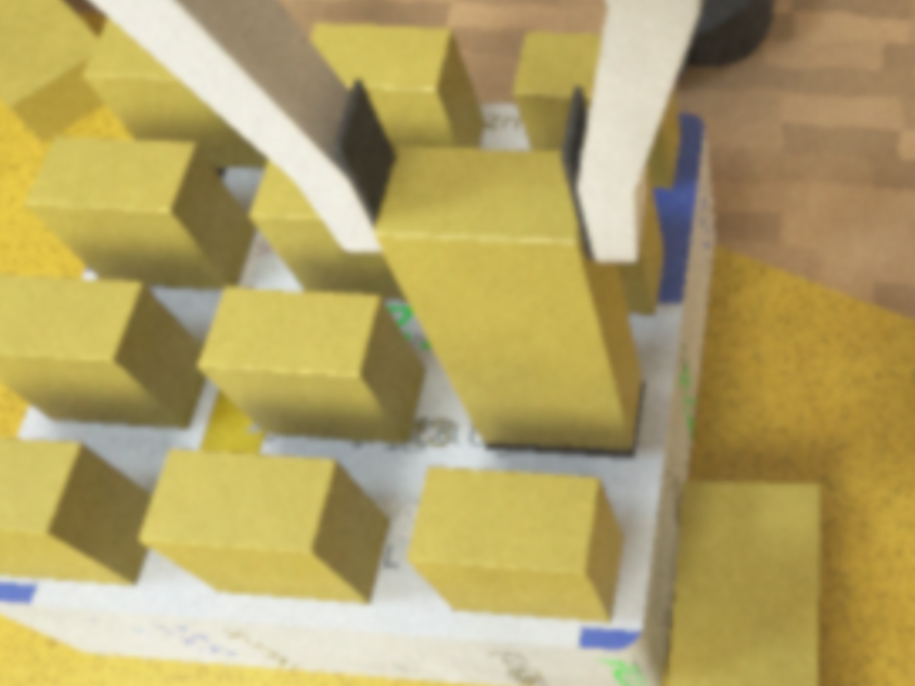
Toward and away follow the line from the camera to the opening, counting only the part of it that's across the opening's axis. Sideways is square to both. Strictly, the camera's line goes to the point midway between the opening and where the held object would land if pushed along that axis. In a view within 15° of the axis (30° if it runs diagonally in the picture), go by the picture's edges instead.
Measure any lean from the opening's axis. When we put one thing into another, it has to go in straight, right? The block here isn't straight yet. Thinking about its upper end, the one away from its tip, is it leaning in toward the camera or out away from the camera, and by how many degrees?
Out away from the camera, 2 degrees.
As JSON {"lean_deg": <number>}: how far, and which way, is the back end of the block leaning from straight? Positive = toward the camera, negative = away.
{"lean_deg": -2}
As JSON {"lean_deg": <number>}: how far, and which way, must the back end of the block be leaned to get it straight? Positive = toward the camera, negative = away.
{"lean_deg": 2}
